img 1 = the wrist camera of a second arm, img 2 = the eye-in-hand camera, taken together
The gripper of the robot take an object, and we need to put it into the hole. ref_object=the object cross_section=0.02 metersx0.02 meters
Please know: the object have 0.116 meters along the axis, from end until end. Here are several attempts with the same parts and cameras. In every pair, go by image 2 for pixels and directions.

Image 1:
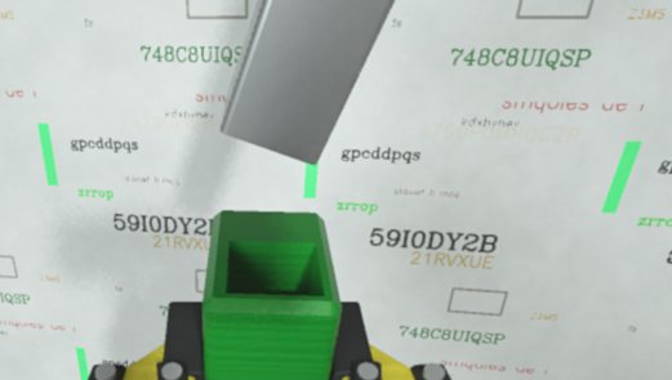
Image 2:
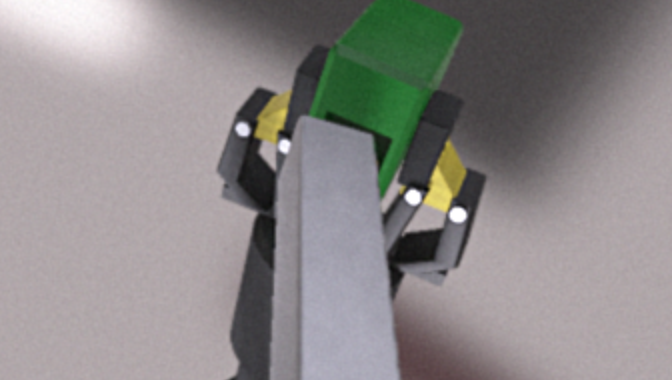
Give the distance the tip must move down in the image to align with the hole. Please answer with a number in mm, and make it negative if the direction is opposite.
+10

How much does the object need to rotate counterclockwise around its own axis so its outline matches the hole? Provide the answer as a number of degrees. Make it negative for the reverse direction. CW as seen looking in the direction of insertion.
+1

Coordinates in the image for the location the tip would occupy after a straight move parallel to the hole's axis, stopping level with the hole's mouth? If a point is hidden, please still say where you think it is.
(351, 122)

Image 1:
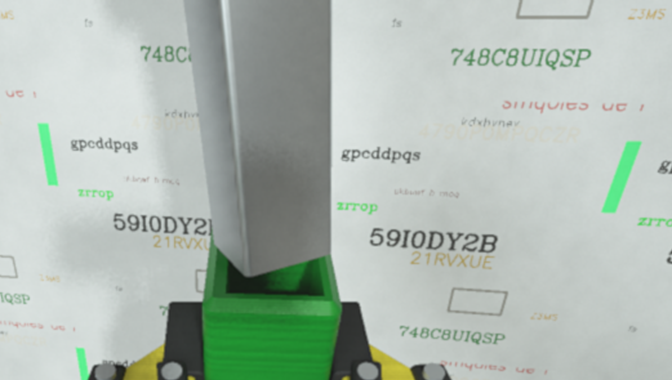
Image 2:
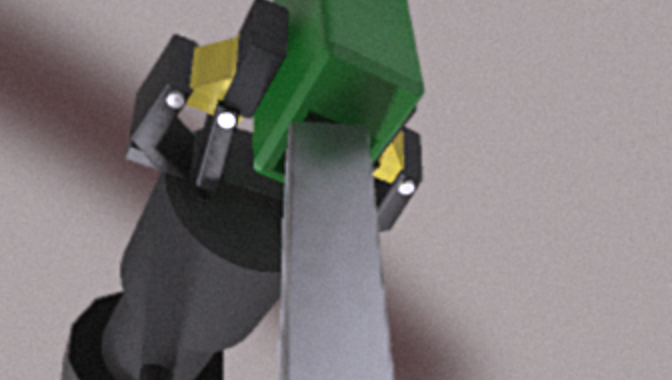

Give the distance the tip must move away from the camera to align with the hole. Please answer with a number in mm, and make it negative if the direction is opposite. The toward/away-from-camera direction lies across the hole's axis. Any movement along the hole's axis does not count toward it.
+2

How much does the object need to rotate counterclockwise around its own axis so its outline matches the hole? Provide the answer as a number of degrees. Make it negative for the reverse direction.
-24

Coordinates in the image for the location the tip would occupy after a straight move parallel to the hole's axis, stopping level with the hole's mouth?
(324, 150)

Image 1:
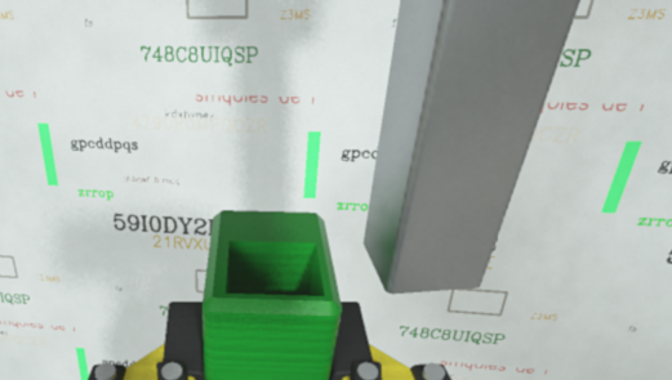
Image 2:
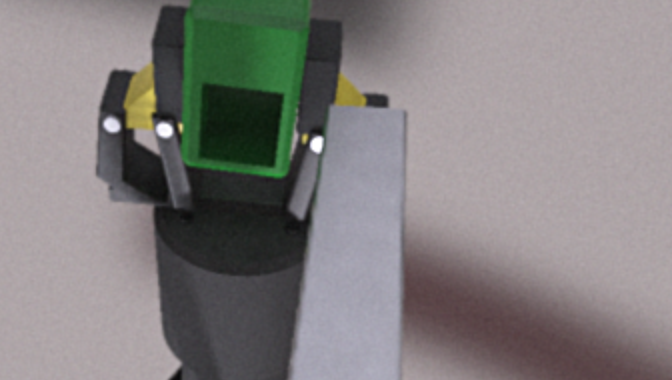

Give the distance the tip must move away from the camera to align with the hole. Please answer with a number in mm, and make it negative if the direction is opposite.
-1

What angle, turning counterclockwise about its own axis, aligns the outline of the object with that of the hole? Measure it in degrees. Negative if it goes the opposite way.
-6

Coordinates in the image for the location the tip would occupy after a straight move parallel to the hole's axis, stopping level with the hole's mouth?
(362, 140)

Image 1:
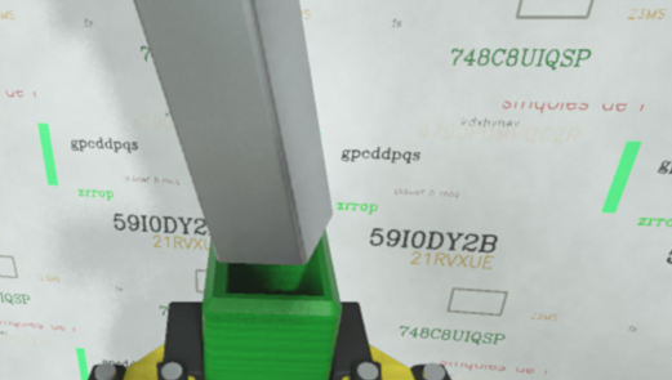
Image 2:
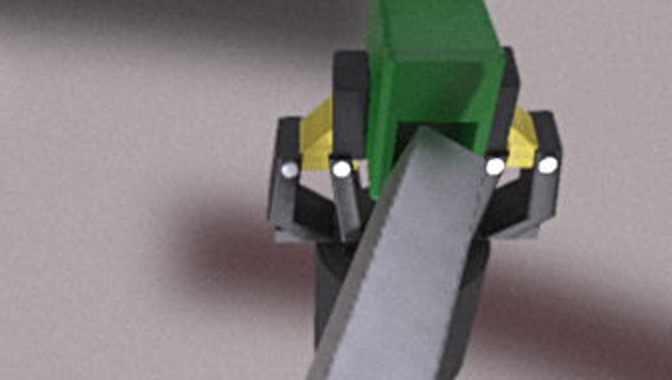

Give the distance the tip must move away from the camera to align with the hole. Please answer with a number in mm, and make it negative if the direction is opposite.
0

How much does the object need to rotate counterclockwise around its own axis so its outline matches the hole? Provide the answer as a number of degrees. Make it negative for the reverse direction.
+23

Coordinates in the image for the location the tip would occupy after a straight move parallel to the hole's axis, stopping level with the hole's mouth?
(431, 159)

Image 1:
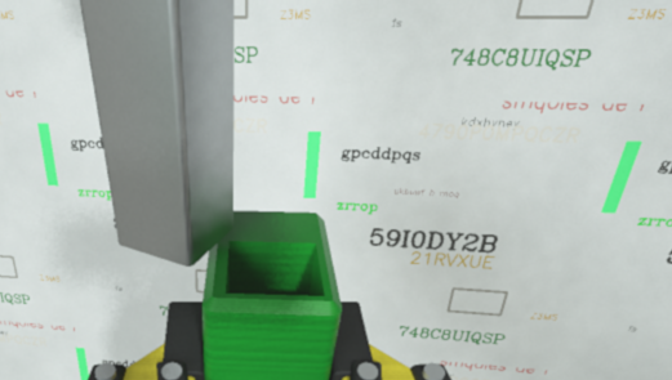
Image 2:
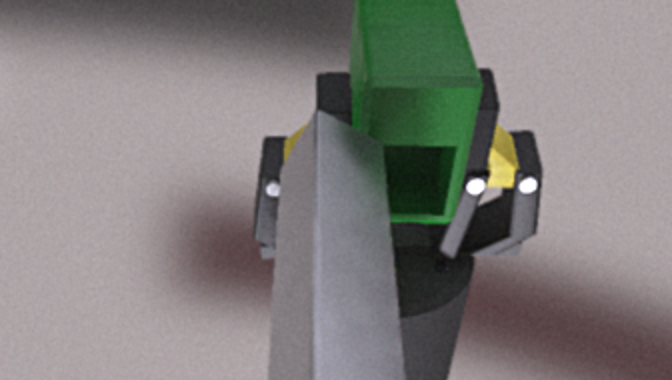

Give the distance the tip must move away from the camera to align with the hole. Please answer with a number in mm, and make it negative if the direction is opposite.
+12

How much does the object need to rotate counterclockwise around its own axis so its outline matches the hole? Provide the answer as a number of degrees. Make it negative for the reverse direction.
+27

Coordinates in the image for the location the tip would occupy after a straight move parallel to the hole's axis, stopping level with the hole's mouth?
(330, 153)

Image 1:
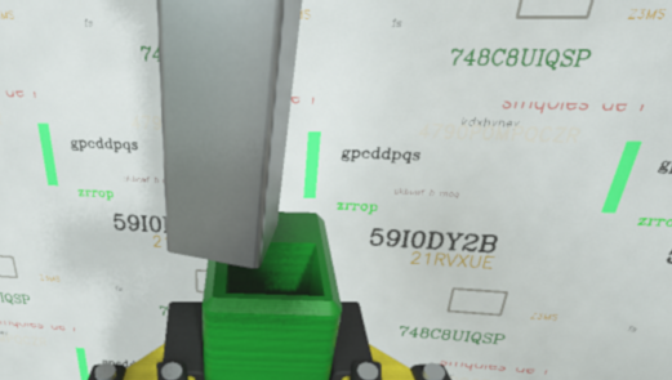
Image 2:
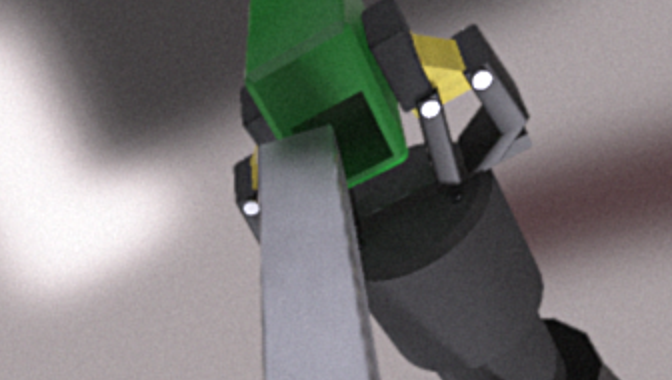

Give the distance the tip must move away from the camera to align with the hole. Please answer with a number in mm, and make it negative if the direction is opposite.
-3

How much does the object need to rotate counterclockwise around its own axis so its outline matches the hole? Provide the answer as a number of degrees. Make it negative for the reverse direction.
+13

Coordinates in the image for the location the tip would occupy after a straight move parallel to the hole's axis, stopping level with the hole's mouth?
(302, 157)
